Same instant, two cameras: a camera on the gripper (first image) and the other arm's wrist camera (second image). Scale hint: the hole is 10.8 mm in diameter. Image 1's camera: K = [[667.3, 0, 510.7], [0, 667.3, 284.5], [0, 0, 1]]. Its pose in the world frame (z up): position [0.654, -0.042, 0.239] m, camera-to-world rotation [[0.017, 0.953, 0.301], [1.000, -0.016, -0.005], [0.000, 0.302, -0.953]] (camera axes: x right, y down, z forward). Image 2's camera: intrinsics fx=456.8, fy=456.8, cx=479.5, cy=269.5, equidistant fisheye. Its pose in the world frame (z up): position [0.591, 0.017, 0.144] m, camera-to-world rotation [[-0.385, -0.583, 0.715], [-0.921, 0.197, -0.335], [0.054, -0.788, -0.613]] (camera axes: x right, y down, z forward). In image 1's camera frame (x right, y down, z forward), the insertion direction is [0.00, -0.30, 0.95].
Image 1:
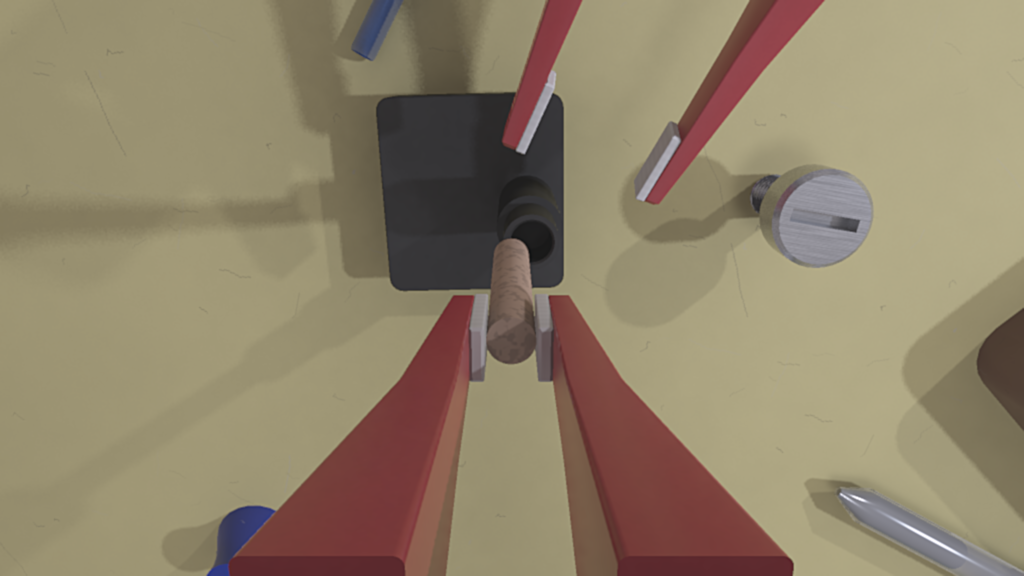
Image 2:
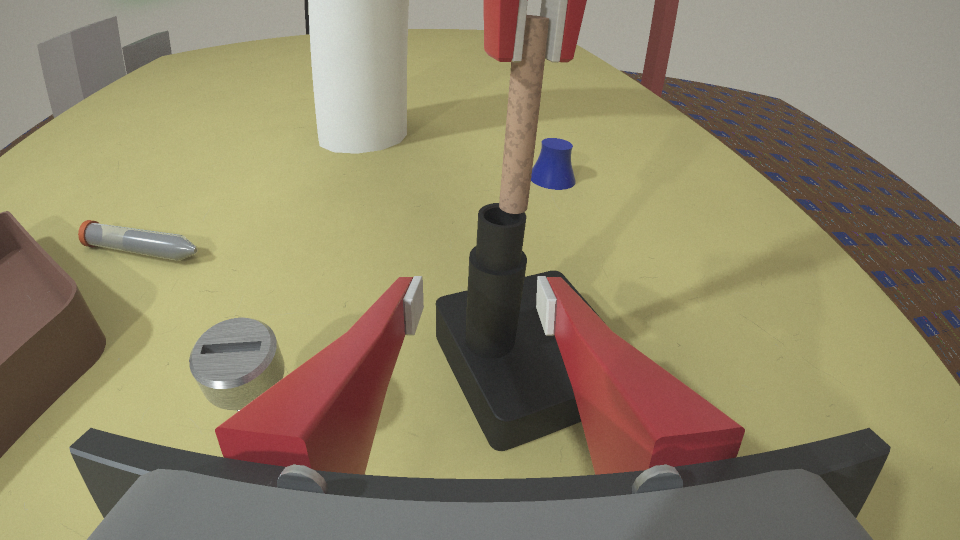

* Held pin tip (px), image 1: (511, 255)
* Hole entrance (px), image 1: (531, 242)
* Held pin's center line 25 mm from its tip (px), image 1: (511, 285)
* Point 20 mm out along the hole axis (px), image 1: (534, 263)
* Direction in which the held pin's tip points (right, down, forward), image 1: [0.00, -0.30, 0.95]
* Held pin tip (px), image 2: (513, 206)
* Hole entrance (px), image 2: (502, 214)
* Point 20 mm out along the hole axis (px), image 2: (508, 152)
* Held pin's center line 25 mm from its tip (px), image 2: (521, 130)
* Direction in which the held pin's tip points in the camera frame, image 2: [-0.05, 0.79, 0.61]
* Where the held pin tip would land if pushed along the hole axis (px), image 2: (513, 206)
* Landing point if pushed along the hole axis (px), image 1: (511, 255)
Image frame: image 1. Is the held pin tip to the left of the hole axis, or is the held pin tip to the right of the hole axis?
Left
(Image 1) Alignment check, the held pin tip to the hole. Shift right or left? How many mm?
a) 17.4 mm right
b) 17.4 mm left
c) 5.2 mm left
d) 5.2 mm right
d
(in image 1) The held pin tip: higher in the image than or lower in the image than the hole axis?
Lower
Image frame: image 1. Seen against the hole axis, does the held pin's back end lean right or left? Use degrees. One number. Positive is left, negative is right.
0.0
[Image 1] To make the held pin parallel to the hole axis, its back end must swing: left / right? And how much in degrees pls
0.0°
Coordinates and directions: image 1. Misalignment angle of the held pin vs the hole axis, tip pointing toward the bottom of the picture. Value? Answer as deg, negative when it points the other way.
0.0
